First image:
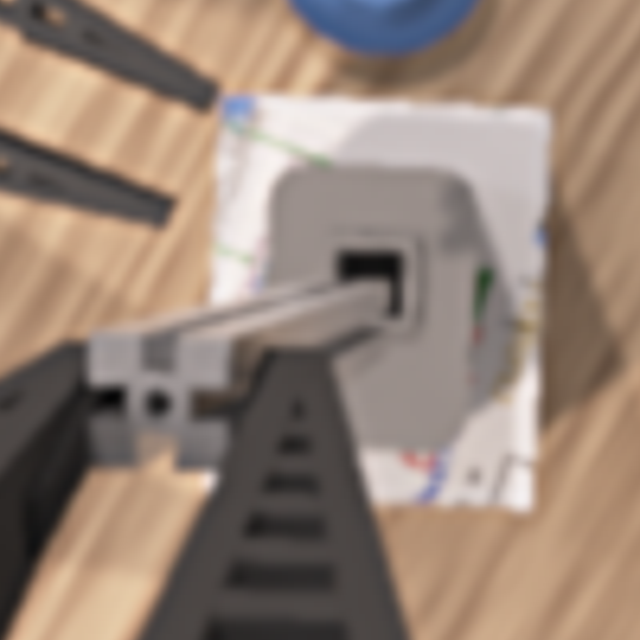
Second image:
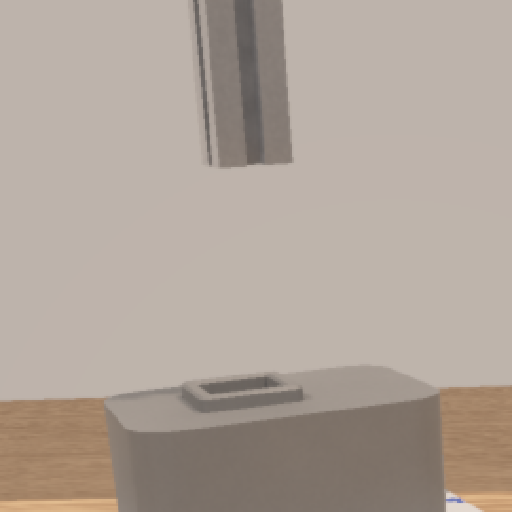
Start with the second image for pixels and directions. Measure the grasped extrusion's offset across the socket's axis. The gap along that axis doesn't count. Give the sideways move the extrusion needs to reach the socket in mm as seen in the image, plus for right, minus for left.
-4 mm
